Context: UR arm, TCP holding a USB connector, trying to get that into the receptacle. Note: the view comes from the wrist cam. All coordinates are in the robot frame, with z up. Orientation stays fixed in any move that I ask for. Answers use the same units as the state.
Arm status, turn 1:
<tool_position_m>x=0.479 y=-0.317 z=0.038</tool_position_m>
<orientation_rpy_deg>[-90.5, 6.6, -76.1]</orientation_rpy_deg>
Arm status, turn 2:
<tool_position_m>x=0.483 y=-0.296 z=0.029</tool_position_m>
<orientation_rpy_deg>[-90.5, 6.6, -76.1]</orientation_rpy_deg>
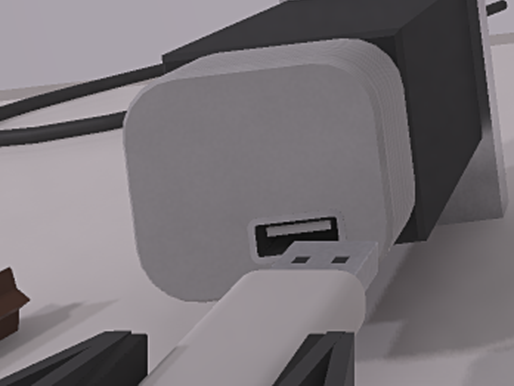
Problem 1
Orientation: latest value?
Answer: [-90.5, 6.6, -76.1]
